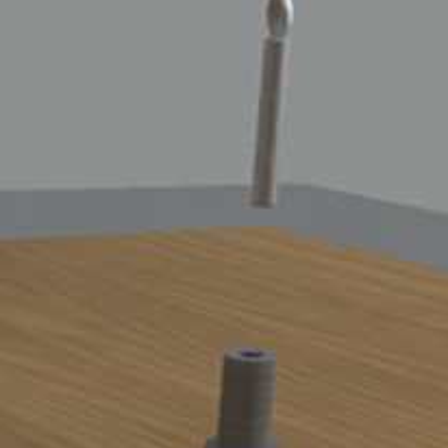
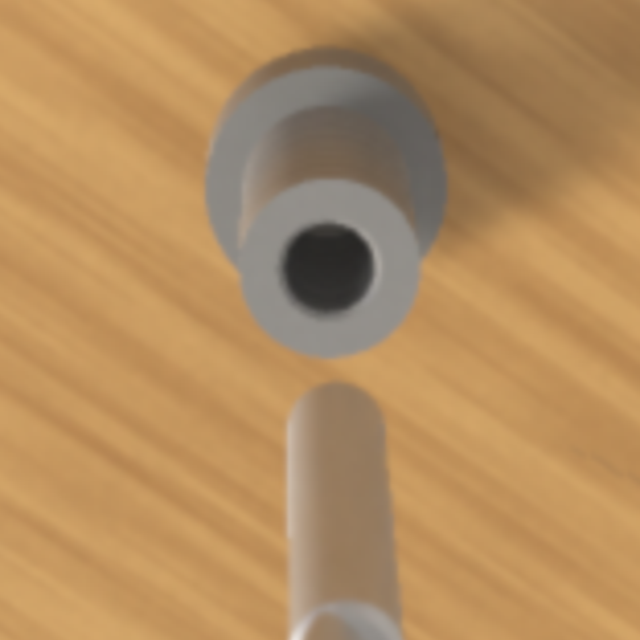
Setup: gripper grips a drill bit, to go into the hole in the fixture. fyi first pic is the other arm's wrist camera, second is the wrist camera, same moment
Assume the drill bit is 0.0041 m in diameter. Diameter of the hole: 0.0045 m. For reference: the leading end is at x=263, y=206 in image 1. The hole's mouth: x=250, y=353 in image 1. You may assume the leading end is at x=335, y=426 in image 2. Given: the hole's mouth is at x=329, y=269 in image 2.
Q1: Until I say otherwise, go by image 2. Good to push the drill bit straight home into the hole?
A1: Yes. It's lined up and straight, so guide it straight in.
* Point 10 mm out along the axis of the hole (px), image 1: x=255, y=295
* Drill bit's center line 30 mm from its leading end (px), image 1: x=278, y=21
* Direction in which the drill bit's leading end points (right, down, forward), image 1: [-0.09, 0.98, 0.16]
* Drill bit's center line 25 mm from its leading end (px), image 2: x=346, y=636
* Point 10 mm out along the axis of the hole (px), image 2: x=332, y=325
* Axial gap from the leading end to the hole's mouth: 25 mm
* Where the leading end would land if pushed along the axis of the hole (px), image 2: x=329, y=272
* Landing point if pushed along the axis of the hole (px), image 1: x=250, y=353

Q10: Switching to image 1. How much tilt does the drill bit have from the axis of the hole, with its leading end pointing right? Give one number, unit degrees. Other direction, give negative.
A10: 0
